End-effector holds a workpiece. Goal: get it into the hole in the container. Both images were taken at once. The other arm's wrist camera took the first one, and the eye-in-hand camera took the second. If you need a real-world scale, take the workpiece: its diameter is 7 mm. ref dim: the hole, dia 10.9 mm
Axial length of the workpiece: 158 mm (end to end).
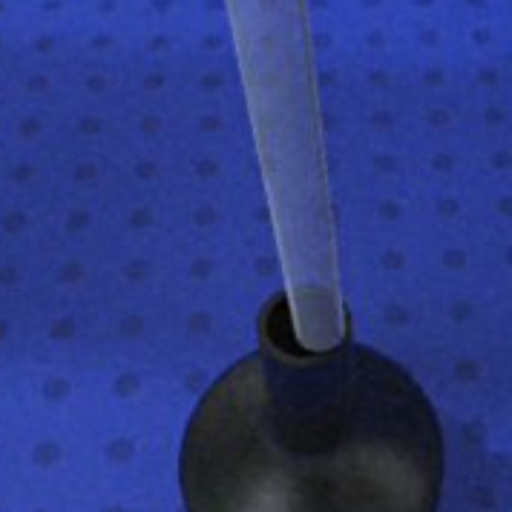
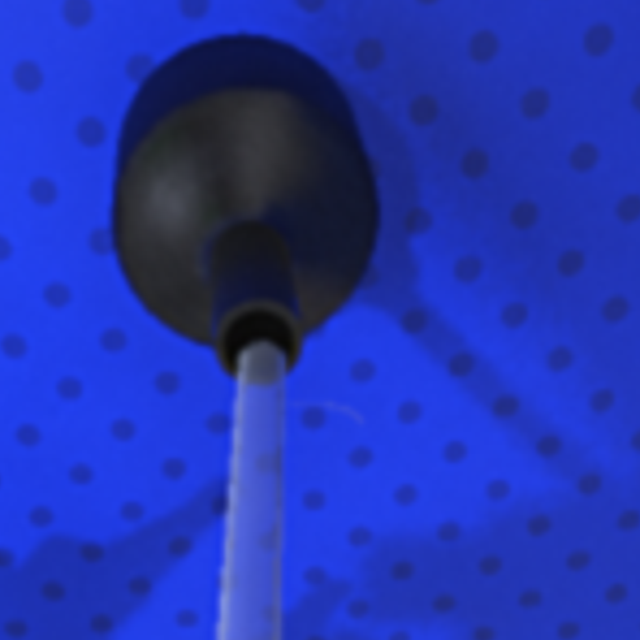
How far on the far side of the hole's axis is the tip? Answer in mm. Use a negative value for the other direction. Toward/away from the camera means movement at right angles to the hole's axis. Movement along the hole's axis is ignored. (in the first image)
-1.7

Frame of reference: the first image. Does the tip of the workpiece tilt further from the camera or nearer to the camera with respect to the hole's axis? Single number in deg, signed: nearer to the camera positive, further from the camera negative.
-3.0

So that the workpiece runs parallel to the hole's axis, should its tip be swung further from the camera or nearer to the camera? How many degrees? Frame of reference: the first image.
nearer, 3.0°

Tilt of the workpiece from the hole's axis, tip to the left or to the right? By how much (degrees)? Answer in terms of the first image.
right, 3.0°

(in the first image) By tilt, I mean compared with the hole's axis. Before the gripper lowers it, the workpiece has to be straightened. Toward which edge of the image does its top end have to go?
Right

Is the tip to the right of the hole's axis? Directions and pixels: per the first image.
yes

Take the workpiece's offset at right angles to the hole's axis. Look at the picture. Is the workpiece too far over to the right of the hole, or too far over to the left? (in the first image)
right

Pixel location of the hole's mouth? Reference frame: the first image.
(304, 323)

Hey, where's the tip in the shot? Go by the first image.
(320, 328)

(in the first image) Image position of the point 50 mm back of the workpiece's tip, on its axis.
(284, 110)

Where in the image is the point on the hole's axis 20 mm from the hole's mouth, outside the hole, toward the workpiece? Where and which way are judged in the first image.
(298, 245)

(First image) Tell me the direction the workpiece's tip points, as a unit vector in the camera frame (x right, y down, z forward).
[-0.02, 0.54, 0.84]

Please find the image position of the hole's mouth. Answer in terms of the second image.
(258, 343)

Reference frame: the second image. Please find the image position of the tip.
(262, 364)

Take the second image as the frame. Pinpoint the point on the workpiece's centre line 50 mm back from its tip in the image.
(253, 551)

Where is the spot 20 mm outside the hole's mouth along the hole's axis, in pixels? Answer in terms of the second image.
(265, 407)

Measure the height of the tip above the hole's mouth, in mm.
1.2 mm

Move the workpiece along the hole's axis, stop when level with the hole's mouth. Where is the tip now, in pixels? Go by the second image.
(262, 360)

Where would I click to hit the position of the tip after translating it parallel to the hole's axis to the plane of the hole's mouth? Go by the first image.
(320, 332)

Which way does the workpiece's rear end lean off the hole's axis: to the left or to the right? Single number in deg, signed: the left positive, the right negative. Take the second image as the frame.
4.3

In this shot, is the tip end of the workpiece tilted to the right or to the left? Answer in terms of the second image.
It's tilted to the right.
